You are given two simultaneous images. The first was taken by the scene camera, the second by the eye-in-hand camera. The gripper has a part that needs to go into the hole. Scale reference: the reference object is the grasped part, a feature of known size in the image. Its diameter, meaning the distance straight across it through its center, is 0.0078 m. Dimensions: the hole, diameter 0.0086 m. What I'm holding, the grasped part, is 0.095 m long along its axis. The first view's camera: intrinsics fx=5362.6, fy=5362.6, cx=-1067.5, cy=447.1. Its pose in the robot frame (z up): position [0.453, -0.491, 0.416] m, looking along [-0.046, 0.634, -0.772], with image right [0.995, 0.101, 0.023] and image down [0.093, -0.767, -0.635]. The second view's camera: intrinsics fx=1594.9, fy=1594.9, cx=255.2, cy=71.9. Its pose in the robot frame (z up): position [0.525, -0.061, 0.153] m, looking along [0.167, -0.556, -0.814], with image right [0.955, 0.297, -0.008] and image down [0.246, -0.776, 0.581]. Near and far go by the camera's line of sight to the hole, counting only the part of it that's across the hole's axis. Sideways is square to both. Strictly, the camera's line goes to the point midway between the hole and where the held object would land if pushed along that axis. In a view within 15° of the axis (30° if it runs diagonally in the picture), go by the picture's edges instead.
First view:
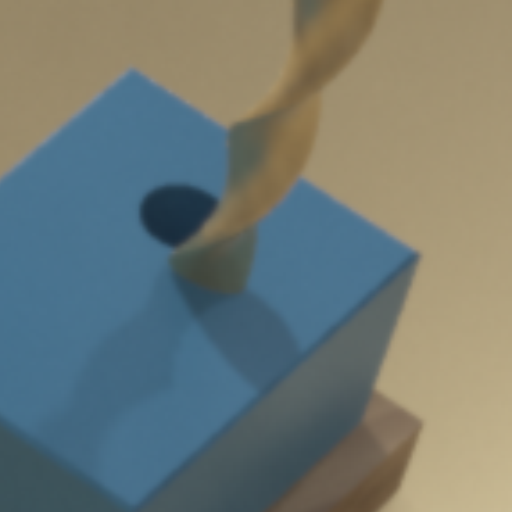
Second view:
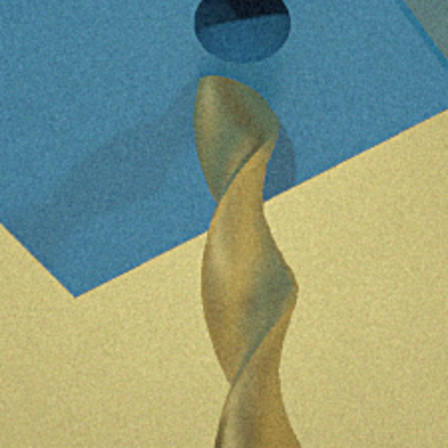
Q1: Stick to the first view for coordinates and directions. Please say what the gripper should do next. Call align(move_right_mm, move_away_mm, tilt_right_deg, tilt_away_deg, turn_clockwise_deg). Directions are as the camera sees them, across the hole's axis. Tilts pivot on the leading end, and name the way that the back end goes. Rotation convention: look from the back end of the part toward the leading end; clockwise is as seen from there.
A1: align(-3.5, 6.9, -6, 1, 0)

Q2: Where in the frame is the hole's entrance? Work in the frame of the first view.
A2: x=184, y=217

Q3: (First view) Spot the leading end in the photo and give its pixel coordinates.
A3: x=205, y=273

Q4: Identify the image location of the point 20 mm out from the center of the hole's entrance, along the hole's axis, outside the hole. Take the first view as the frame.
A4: x=227, y=73

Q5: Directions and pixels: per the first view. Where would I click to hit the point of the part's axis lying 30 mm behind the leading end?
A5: x=304, y=69

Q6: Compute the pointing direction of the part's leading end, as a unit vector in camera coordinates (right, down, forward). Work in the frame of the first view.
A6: [-0.10, 0.59, 0.80]

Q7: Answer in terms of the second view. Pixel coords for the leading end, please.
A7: x=234, y=97

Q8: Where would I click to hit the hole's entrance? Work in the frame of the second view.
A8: x=242, y=23

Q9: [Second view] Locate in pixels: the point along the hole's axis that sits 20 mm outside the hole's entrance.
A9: x=238, y=166

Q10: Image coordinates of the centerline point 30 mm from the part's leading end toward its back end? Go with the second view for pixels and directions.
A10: x=254, y=351

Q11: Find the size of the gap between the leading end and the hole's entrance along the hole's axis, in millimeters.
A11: 1 mm

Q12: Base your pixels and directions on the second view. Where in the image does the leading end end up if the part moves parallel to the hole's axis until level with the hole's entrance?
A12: x=234, y=93

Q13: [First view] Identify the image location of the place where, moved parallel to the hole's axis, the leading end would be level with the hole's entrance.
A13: x=204, y=277

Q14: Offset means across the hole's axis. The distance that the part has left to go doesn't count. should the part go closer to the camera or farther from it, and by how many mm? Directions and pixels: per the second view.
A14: closer to the camera, 8 mm

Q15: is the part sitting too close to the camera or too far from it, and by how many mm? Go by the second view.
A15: too far from the camera, 8 mm
